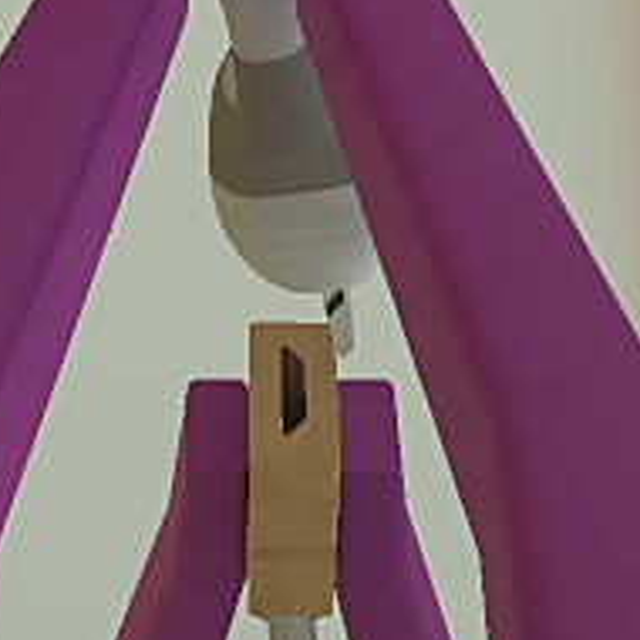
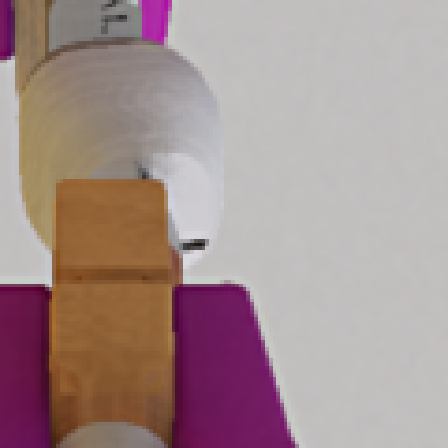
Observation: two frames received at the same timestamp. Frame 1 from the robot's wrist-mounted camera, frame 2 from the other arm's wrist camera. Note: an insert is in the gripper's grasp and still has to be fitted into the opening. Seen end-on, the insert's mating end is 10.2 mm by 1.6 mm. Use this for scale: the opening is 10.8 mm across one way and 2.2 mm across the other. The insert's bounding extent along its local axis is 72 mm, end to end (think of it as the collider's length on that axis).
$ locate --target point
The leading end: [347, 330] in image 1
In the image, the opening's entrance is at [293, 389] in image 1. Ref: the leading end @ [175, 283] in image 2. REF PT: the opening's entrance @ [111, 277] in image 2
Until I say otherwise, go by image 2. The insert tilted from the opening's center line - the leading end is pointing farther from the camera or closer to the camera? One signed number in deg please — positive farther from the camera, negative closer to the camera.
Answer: -1
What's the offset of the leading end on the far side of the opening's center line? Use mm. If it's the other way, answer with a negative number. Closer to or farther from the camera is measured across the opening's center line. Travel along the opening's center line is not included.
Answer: 3.5
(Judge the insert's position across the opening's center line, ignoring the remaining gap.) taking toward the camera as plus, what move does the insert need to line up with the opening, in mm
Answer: +3.5 mm
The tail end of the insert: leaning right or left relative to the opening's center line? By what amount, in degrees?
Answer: 11° left
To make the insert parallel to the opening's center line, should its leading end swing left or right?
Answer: left
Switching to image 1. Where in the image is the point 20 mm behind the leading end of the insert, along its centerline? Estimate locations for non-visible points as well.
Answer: [309, 168]
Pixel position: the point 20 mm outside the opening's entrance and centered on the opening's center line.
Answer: [298, 232]
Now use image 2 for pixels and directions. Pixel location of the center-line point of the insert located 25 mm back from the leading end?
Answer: [111, 136]
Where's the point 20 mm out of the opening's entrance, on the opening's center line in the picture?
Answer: [111, 145]
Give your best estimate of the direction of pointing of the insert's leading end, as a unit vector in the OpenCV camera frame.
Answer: [0.22, 0.52, -0.82]
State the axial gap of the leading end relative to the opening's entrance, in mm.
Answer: 4.3
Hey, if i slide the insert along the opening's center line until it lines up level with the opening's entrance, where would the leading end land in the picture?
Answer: [176, 314]
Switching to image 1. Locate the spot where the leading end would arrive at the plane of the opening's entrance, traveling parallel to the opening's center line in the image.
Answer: [345, 362]
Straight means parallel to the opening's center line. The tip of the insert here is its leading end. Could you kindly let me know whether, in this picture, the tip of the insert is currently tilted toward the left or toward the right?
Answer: The tip is tilted toward the right.
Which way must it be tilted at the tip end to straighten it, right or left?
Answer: left
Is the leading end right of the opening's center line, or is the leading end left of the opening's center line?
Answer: right
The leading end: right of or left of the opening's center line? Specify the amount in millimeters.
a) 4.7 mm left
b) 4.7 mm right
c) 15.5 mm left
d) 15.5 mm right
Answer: b
